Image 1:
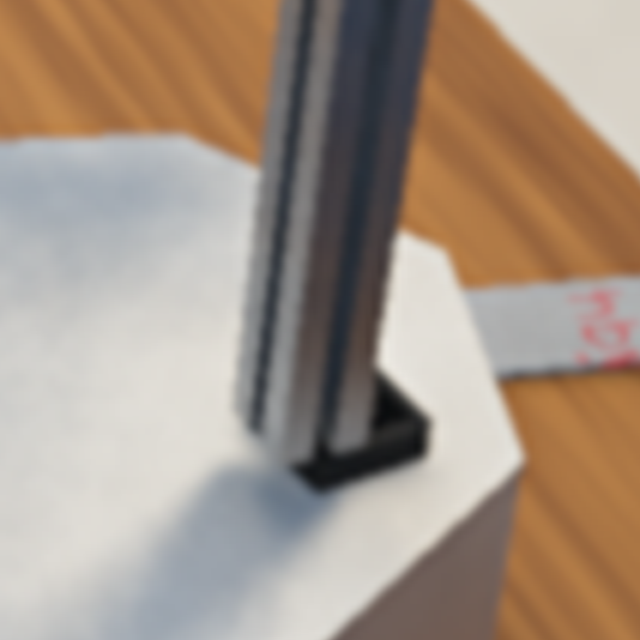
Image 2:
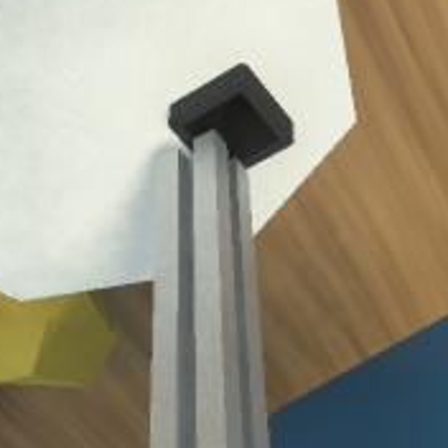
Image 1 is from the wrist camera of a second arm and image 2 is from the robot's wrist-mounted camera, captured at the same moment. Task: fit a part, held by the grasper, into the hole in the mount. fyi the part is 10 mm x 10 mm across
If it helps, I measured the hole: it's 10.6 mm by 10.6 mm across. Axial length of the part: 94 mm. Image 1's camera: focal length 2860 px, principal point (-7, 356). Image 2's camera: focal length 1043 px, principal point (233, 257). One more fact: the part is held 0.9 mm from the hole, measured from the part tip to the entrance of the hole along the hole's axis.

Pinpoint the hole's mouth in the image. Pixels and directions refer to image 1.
(341, 404)
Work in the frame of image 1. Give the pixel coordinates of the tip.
(297, 427)
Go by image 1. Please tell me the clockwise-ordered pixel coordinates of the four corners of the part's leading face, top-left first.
(230, 409), (316, 388), (365, 444), (278, 467)
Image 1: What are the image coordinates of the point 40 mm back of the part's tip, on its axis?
(344, 86)
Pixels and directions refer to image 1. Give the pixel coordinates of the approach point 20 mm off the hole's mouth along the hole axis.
(359, 244)
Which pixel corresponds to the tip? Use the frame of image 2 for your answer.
(203, 165)
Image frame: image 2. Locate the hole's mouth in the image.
(231, 133)
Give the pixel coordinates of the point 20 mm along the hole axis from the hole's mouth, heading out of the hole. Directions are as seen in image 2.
(232, 220)
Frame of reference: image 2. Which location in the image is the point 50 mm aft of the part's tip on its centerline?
(209, 424)
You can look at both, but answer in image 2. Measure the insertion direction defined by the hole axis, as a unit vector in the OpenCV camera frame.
[-0.01, -0.69, 0.73]
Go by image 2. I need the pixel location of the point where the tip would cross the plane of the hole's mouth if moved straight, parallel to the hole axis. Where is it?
(203, 162)
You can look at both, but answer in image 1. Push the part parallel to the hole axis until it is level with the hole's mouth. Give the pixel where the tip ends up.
(296, 433)
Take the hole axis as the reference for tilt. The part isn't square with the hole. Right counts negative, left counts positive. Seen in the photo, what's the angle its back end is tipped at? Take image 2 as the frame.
-2°
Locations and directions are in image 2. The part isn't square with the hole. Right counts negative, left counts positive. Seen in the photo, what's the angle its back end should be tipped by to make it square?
2°
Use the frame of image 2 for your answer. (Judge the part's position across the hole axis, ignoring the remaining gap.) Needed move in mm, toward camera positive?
5.6 mm
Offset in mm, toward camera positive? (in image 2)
-5.6 mm
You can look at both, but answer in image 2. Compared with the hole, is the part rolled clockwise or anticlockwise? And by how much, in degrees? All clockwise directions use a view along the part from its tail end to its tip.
Clockwise, 3°
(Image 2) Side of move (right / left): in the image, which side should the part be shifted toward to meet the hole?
Right
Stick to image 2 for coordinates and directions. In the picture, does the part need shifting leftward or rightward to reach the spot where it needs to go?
It needs shifting rightward.
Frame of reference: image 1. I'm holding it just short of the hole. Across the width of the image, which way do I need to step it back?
To the right.
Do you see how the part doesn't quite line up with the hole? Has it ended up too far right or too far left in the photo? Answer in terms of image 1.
It's ended up too far left.
